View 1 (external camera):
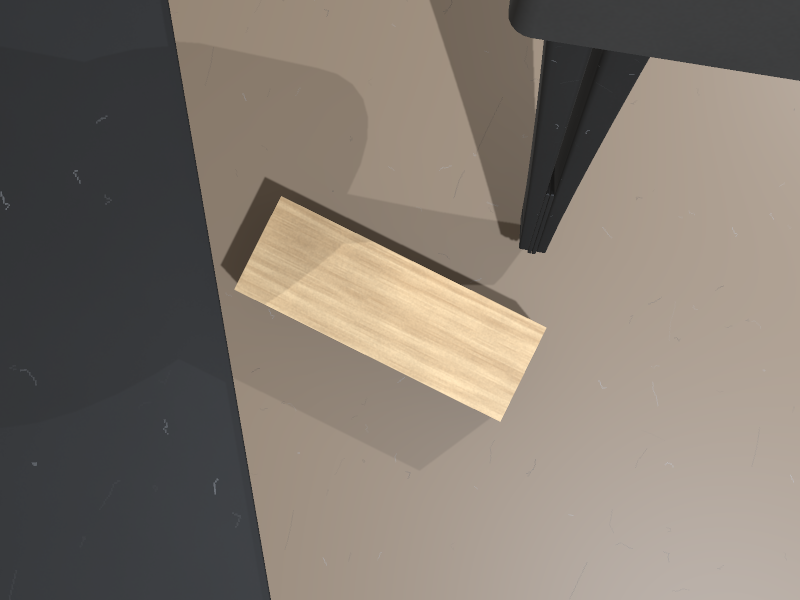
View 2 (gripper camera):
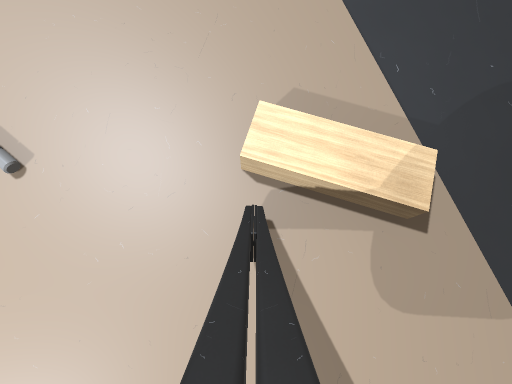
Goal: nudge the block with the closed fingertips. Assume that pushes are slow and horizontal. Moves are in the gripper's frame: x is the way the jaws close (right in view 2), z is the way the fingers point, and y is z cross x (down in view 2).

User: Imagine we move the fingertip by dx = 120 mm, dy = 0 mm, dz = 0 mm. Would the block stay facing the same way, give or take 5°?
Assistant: Yes

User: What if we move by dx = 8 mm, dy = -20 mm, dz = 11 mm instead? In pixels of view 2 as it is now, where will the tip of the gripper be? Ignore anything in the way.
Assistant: [269, 175]

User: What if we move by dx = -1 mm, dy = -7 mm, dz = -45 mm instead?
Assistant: [251, 260]

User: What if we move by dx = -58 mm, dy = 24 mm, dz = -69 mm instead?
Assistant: [85, 372]
